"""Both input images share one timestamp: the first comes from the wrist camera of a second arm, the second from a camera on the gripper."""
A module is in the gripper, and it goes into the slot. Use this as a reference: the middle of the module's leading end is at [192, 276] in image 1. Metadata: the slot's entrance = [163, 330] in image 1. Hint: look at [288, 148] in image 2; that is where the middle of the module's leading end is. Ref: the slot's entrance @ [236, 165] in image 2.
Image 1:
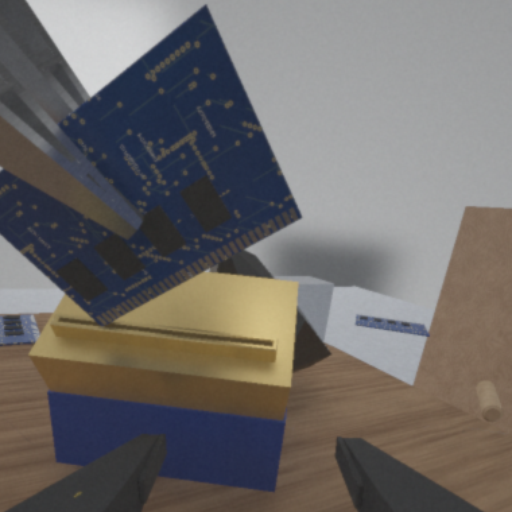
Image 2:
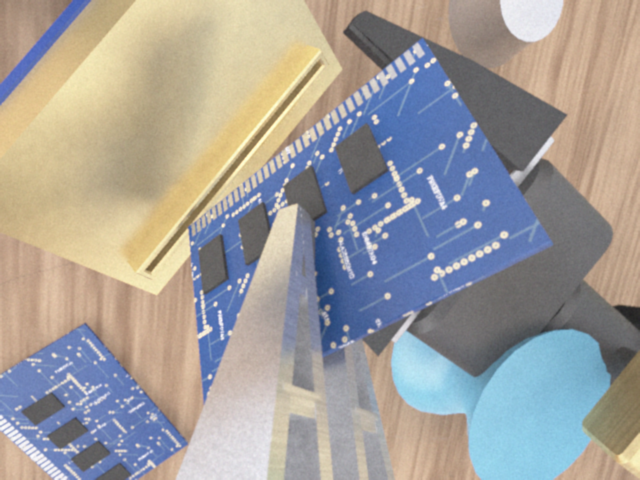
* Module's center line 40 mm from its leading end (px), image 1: [90, 143]
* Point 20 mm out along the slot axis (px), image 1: [154, 280]
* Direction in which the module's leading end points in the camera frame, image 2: [-0.23, -0.82, 0.52]
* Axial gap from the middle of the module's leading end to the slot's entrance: 17.7 mm
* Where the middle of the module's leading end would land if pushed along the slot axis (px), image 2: [246, 123]
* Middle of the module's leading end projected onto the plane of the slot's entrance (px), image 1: [196, 321]
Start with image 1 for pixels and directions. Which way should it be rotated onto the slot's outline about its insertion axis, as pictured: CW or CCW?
CW
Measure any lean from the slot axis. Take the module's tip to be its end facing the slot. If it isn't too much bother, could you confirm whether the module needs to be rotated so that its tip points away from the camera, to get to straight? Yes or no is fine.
Yes
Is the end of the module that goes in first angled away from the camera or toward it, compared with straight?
toward
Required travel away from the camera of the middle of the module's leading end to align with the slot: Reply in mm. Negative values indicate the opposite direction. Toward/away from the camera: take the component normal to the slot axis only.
-2.7
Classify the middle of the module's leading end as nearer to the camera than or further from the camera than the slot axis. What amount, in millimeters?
Further, 2.7 mm
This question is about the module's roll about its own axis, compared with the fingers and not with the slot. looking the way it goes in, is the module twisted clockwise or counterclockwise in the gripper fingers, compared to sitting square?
counterclockwise
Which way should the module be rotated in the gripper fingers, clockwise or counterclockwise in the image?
Clockwise
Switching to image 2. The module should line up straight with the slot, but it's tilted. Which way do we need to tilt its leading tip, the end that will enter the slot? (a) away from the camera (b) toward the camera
b
